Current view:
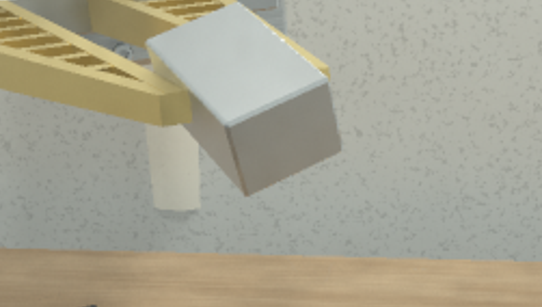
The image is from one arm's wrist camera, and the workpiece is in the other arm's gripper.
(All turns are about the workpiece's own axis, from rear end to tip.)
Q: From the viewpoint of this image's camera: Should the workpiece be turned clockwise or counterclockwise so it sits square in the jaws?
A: Clockwise
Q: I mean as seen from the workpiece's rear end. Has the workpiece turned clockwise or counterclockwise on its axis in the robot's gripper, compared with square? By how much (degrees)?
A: Clockwise, 15.7°
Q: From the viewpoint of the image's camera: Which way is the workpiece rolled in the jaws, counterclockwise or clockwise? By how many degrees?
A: Counterclockwise, 15.7°
